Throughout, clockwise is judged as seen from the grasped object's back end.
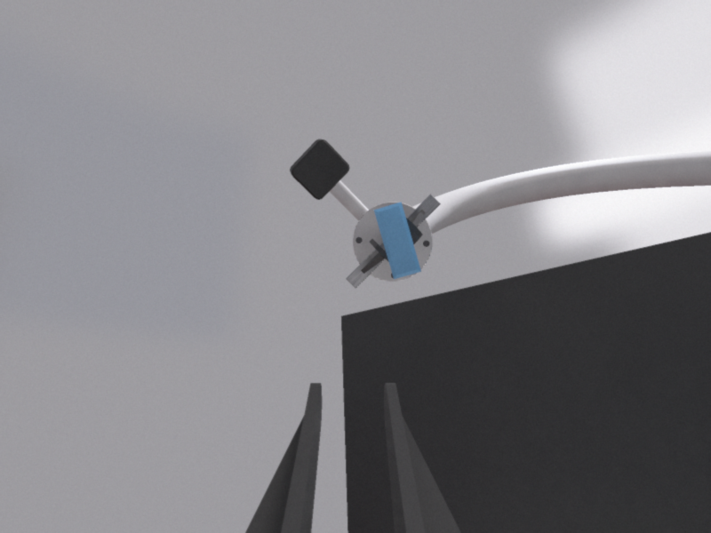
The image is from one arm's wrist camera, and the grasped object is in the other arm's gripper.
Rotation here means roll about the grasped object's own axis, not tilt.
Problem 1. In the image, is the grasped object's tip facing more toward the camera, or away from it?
Toward
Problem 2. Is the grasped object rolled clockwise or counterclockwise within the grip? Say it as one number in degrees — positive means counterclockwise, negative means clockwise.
+28.7
